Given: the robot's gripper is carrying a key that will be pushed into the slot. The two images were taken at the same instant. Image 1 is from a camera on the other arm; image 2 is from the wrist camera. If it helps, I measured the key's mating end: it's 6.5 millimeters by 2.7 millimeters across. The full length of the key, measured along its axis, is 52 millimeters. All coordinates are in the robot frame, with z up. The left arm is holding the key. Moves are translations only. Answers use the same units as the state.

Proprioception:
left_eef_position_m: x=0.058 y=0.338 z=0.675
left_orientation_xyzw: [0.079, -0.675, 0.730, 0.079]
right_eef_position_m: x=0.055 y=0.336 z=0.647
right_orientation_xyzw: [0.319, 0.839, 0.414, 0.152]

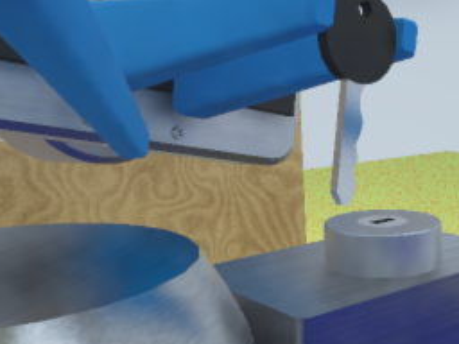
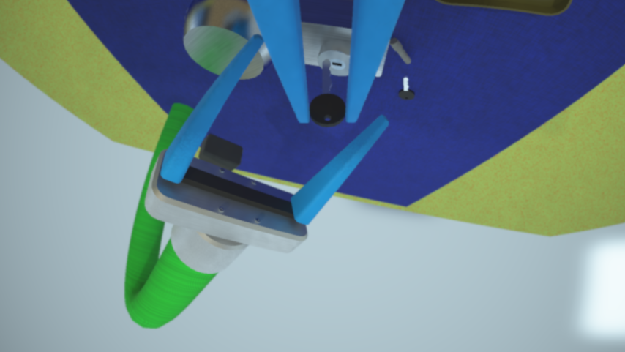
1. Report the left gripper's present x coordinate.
0.058 m
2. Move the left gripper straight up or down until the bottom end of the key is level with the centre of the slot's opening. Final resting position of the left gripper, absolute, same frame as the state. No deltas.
x=0.058 y=0.338 z=0.671
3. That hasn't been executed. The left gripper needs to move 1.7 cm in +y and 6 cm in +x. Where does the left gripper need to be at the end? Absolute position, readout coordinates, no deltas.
x=0.118 y=0.355 z=0.675
